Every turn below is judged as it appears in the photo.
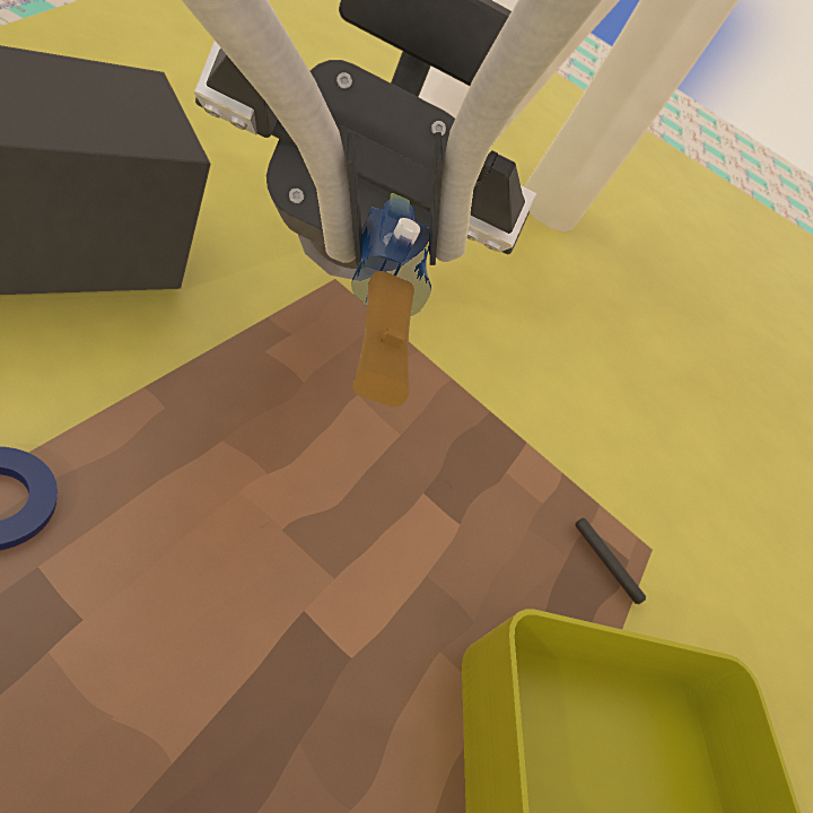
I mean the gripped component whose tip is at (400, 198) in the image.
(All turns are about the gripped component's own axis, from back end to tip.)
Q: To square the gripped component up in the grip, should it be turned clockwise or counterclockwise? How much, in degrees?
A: Counterclockwise, 25°

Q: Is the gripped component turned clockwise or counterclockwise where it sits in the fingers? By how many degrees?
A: Clockwise, 25°
